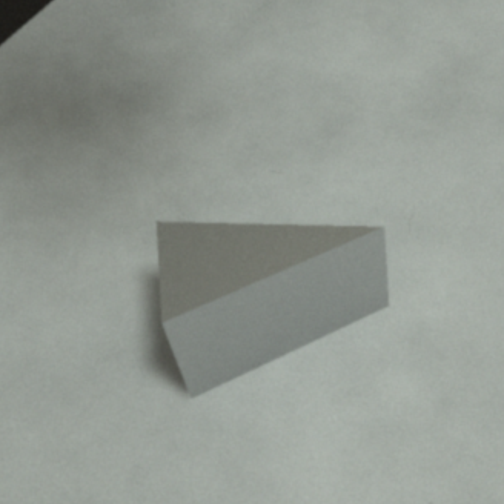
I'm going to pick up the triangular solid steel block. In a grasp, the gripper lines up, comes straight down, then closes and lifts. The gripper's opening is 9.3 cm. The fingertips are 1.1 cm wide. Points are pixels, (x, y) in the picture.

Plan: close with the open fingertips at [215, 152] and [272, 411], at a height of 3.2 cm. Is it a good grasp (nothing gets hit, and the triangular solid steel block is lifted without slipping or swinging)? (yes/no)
yes
